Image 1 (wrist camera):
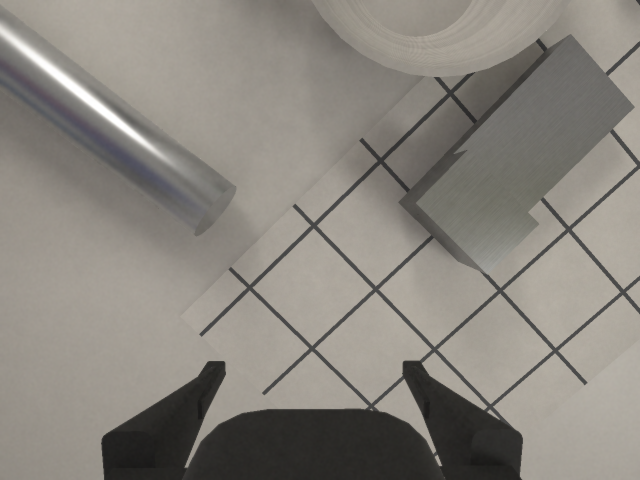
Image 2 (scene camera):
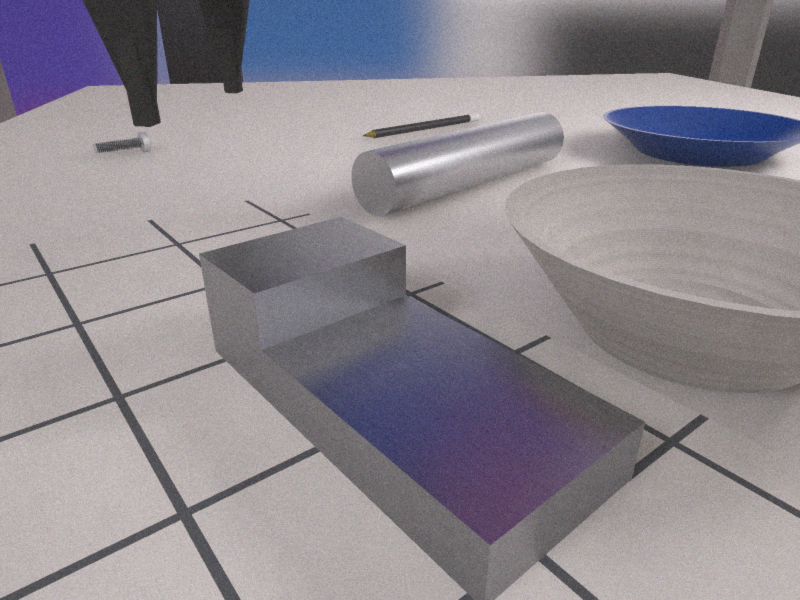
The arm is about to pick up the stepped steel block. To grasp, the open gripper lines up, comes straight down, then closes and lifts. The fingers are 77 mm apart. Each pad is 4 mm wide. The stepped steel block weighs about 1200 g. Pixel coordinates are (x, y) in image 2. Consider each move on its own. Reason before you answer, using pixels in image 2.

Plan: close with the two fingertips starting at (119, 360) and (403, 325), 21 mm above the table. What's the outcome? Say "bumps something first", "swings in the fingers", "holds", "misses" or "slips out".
Way in: clear.
The fingers overlap it by 15 mm from their tips.
They meet a corner or a slope.
That's too steep for friction to hold.
Answer: slips out

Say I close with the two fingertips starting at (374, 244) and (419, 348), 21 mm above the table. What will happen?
Way in: clear.
The fingers overlap it by 15 mm from their tips.
They meet a corner or a slope.
That's too steep for friction to hold.
Answer: It slips out as the fingers close.
